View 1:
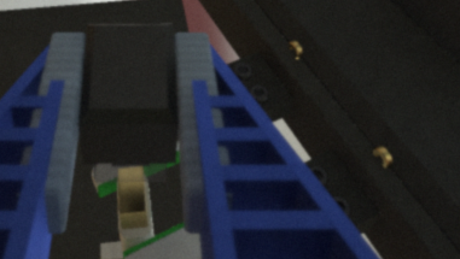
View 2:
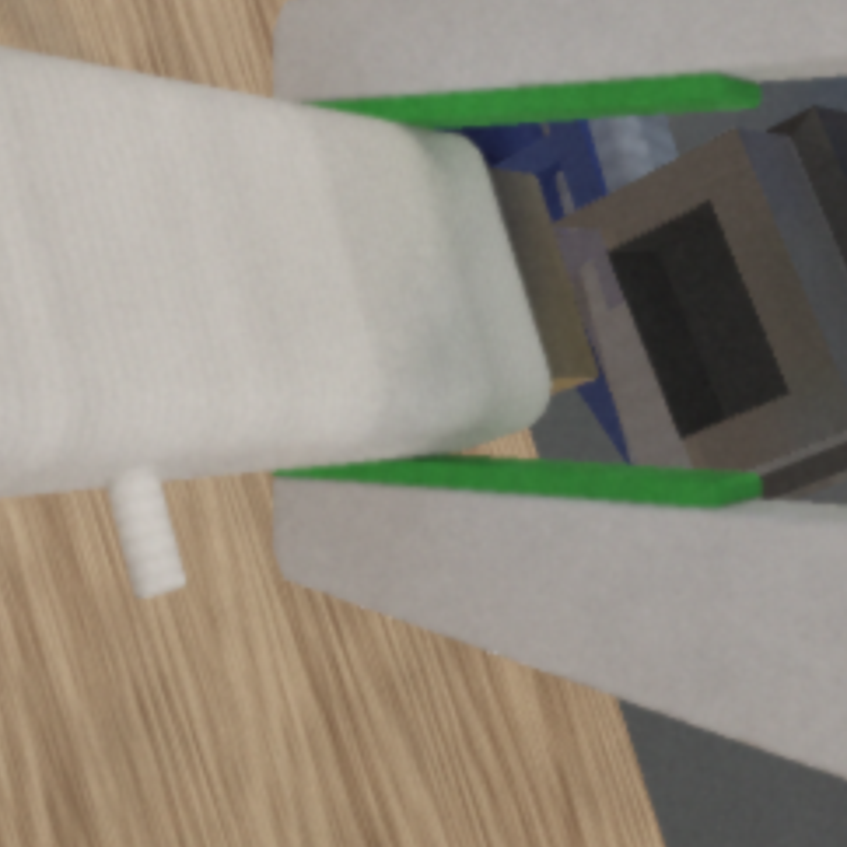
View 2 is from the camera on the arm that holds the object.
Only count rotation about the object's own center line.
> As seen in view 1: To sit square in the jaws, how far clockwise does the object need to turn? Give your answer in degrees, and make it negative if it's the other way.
-20
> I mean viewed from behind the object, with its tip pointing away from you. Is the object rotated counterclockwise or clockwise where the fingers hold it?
Counterclockwise
